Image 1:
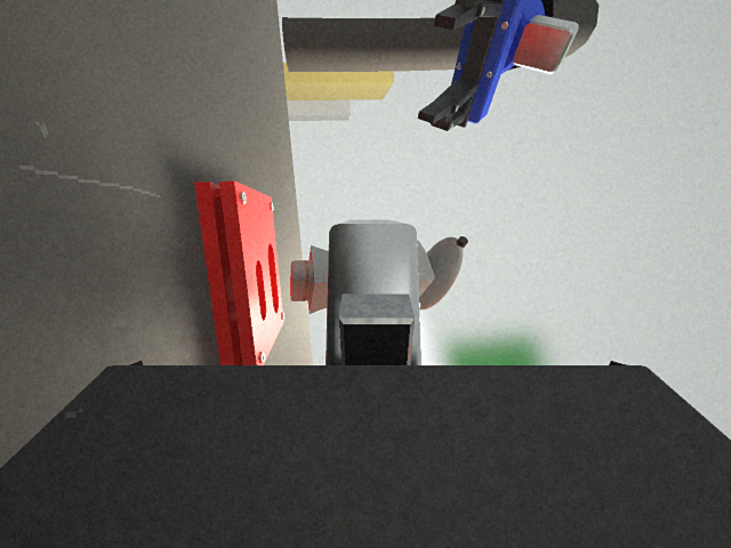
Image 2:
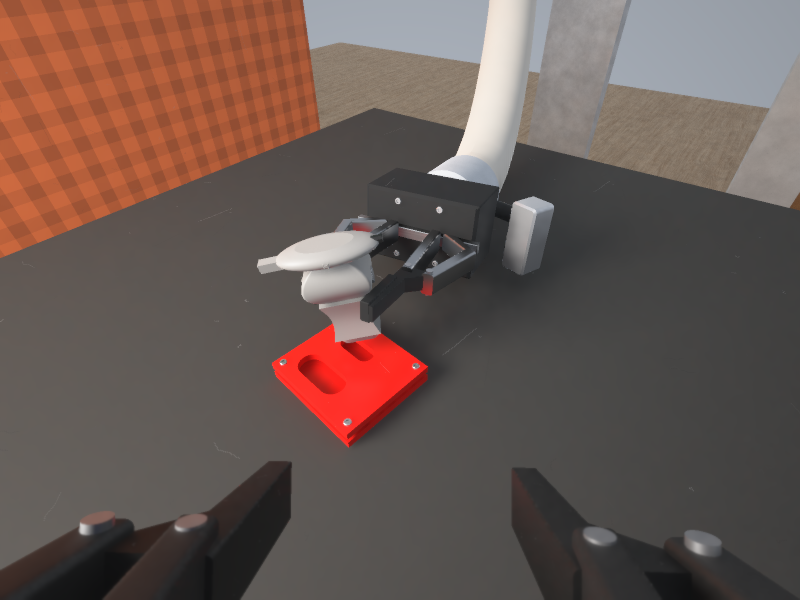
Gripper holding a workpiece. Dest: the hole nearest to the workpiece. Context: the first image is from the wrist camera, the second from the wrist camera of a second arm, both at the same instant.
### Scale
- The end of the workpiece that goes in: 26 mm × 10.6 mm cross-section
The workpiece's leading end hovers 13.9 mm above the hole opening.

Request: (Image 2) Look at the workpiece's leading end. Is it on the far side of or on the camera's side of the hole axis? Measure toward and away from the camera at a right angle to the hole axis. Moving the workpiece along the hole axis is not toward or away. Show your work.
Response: Image 2: leading end at (361, 334), hole at (357, 348)
Image 1: leading end at (291, 282), hole at (261, 290)
Let g be the gap along the axis, d the offset away from image 2's camera, and s the offset to the right in image 2
s ≈ 3.6 mm
In image 2 it looks 8.3 mm out along the axis: 0.68 g + 0.73 d - 0.01 s = 8.3
In image 1 it looks 12.9 mm out along the axis: 0.97 g - 0.1 d - 0.21 s = 12.9
Solving: g = 13.9 mm, d = -1.5 mm
=> camera's side

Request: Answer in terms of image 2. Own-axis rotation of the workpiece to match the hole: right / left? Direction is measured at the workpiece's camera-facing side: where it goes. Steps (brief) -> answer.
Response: Across its leading end, its midline runs from (343, 338) to (379, 331)
Matched to the hole, that would run from (349, 326) to (373, 343)
So it's rolled about 48° right
=> left

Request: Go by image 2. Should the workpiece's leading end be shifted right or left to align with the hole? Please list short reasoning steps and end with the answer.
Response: Leading end at (361, 334), hole at (357, 348)
Gap along the axis ≈ 13.9 mm
Pushed straight in, it lands at (362, 349)
Its miss has a component of 5.4 px right
Scale that way ≈ 1.48 px/mm
Offset = 5.4 / 1.48 = 3.6 mm
=> left

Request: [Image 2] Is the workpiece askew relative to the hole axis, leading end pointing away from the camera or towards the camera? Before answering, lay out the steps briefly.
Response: If it were straight, the workpiece would be seen about 45° from end-on
It's seen about 43° from end-on
Its tail end leans 45 - 43 = 2° towards the camera, so its leading end points away from the camera
=> away

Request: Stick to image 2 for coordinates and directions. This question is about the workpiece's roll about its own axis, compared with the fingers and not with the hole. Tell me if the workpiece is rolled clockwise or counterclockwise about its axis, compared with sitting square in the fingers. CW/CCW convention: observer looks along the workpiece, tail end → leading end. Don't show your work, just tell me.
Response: counterclockwise
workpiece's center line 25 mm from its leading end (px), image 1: (345, 280)
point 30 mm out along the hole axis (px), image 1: (327, 285)
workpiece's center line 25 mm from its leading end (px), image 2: (350, 309)
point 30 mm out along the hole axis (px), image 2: (353, 316)
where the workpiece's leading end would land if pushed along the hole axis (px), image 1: (259, 284)
